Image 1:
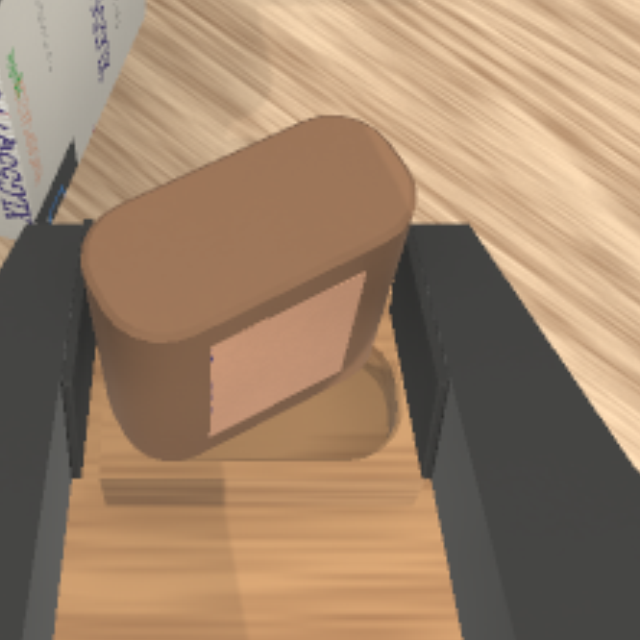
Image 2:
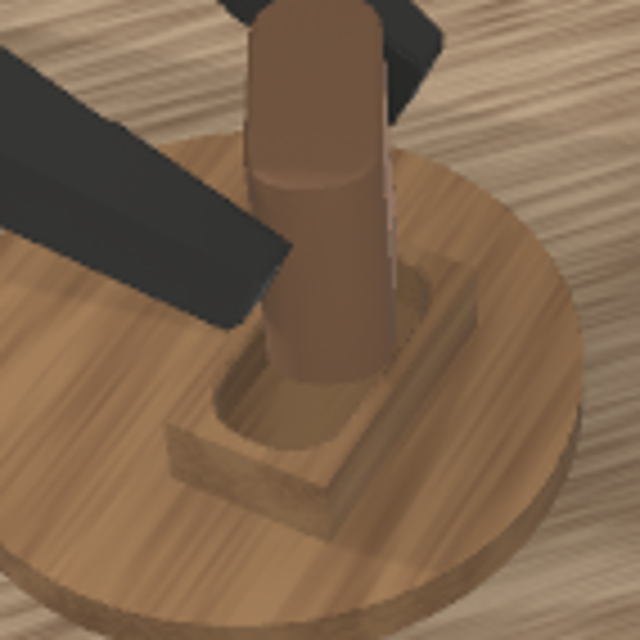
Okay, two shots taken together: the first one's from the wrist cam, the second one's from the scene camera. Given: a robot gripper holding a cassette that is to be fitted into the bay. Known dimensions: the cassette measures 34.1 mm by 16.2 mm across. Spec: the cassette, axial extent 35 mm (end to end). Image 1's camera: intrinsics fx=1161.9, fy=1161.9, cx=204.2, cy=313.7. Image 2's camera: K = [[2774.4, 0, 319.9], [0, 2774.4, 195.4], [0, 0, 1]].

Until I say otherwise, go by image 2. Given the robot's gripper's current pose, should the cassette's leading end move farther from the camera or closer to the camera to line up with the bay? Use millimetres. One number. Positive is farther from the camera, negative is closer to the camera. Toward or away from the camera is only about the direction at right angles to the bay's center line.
-2.2
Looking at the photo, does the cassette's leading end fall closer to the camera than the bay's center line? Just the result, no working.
no
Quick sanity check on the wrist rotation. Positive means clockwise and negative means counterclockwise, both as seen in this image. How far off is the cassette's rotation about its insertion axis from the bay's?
-28°
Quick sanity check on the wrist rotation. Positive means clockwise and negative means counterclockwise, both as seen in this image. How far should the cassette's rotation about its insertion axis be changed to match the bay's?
28°
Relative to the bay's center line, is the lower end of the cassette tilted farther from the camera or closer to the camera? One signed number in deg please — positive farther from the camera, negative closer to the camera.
-1
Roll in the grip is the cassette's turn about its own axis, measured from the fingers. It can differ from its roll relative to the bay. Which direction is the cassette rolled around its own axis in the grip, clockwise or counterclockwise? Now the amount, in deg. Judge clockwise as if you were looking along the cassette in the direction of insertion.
counterclockwise, 28°
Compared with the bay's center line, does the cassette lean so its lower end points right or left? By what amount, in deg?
right, 1°
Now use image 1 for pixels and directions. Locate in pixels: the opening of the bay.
(260, 392)
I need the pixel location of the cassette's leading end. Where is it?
(241, 364)
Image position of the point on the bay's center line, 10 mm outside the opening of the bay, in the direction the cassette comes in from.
(264, 360)
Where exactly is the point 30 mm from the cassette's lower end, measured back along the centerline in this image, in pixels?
(249, 246)
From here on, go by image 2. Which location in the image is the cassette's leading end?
(332, 287)
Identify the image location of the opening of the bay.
(323, 343)
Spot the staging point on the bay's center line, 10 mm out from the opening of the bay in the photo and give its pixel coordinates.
(320, 290)
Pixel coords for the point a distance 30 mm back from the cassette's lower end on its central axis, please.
(316, 116)
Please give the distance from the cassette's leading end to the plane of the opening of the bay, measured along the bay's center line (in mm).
8.1 mm
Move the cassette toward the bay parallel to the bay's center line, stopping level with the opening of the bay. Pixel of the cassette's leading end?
(335, 329)
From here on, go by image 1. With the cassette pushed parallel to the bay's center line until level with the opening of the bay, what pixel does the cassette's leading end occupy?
(239, 391)
